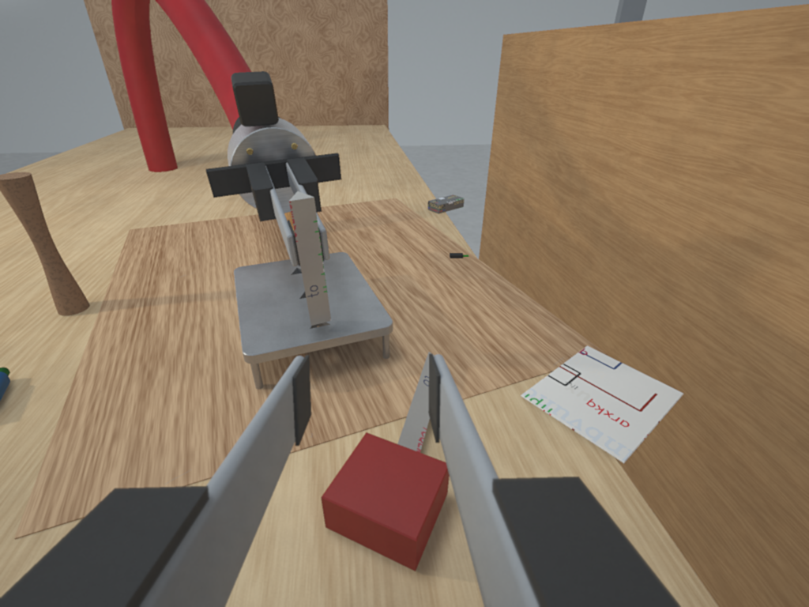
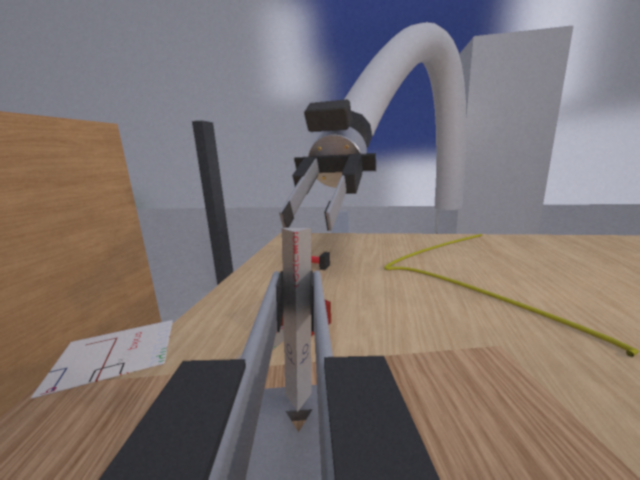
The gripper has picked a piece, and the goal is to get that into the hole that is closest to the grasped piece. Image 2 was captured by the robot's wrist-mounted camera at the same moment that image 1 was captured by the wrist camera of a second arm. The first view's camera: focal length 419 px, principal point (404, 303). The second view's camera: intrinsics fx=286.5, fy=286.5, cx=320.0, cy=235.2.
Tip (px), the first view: (320, 319)
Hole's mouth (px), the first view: (319, 323)
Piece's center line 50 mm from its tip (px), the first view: (309, 254)
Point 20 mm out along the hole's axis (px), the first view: (316, 298)
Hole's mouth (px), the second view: (298, 417)
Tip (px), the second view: (298, 399)
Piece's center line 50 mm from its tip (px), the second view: (296, 305)
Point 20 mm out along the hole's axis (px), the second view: (296, 383)
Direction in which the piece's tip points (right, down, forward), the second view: [0.00, 0.98, 0.17]
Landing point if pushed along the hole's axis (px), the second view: (298, 409)
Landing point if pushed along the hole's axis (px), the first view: (320, 327)
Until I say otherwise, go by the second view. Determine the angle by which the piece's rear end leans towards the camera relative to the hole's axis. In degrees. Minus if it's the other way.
-5
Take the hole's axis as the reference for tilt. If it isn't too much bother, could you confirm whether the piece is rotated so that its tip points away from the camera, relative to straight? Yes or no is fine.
No
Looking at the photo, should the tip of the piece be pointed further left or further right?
It should be pointed further right.
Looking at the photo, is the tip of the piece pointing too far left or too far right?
It's pointing too far left.
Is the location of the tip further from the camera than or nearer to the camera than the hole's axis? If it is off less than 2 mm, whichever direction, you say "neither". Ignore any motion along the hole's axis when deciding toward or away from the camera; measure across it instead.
Further
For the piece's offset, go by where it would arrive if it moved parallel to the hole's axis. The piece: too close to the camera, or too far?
Too far
